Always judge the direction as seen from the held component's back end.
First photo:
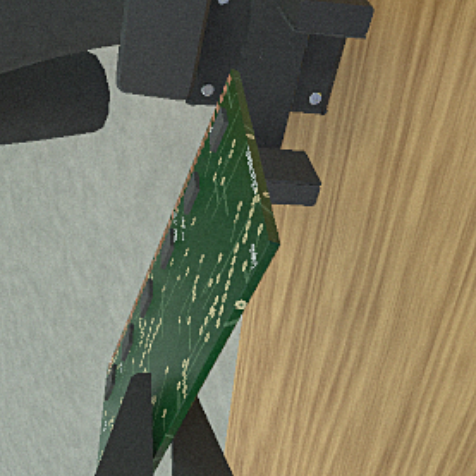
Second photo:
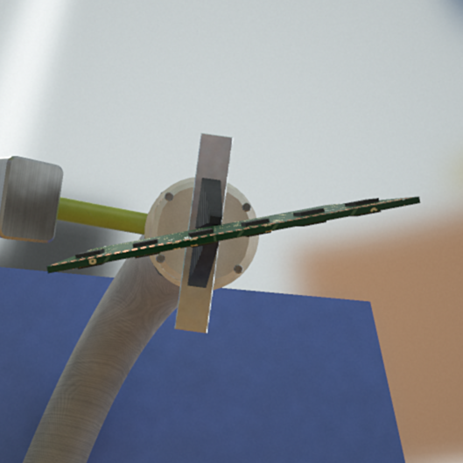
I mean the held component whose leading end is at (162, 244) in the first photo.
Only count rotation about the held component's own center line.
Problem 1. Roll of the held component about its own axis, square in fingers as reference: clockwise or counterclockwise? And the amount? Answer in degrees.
clockwise, 18.4°
